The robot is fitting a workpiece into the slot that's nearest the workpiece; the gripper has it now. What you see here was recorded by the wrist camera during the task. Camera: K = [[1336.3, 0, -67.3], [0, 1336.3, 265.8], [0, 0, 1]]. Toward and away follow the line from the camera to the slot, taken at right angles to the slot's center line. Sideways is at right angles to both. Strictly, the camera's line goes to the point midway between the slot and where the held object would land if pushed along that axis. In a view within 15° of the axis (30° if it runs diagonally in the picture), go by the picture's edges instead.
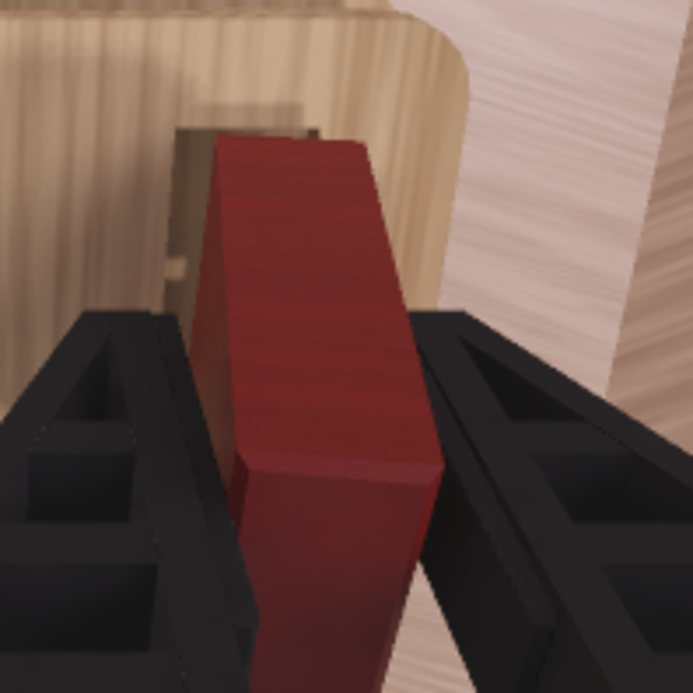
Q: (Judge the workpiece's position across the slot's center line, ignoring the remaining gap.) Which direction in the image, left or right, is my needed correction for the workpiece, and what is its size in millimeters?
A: Left, 3 mm

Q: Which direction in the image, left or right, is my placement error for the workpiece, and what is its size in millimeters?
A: Right, 3 mm

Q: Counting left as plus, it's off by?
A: -3 mm

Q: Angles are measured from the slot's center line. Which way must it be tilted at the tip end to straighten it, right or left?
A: left

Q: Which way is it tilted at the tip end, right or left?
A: right

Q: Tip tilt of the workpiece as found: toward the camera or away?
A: As found, the tip is tilted 6° toward the camera.
